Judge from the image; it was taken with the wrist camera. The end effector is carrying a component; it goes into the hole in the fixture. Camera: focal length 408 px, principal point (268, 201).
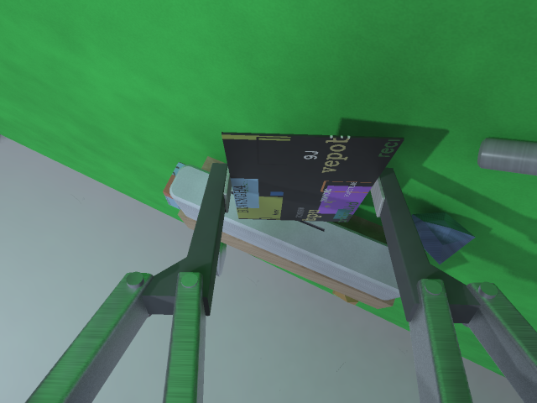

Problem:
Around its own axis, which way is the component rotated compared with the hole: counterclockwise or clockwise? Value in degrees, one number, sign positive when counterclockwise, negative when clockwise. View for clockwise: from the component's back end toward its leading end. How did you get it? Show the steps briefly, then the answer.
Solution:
Across its leading end, its midline runs from (241, 218) to (345, 221)
Matched to the hole, that would run from (246, 200) to (342, 239)
So it's rolled about 22° counterclockwise
So: 22
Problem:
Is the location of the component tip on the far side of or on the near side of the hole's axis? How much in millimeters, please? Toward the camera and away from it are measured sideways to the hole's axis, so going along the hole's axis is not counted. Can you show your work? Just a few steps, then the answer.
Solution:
Leading end at (293, 219), hole at (276, 210)
Gap along the axis ≈ 11.3 mm
Pushed straight in, it lands at (292, 225)
Its miss has a component of 12.7 px to the near side
Scale that way ≈ 1.85 px/mm
Offset = 12.7 / 1.85 = 6.9 mm
So: 6.9 mm to the near side
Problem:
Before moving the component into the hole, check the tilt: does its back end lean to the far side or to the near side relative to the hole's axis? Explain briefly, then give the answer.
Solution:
Leading end at (293, 219)
50 mm back along its center line: (302, 181)
If it were straight, that would be at (300, 186)
The difference has a component of 4.7 px to the far side
At about 2.49 px/mm, that's 4.7 / 2.49 = 1.9 mm
Its back end leans asin(1.9 / 50) = 2° that way, so its leading end points to the near side
So: far side
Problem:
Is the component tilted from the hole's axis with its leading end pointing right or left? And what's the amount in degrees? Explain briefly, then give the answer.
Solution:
Leading end at (293, 219)
50 mm back along its center line: (302, 181)
If it were straight, that would be at (300, 186)
The difference has a component of 1.5 px right
At about 2.65 px/mm, that's 1.5 / 2.65 = 0.6 mm
Its back end leans asin(0.6 / 50) = 1° that way, so its leading end points left
So: 1° left
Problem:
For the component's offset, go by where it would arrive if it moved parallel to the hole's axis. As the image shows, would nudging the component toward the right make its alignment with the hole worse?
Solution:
Yes
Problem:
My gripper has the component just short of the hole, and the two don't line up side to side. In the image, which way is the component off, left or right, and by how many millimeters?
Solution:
Right, 9.3 mm
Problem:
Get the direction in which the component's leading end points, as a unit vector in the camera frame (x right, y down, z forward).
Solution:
[-0.01, 0.33, 0.94]
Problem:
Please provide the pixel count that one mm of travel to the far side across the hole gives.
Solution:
1.8
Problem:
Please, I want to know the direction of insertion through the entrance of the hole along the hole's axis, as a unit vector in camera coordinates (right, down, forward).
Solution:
[0.01, 0.30, 0.95]
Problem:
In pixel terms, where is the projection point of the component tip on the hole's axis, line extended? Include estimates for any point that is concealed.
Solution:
(276, 204)
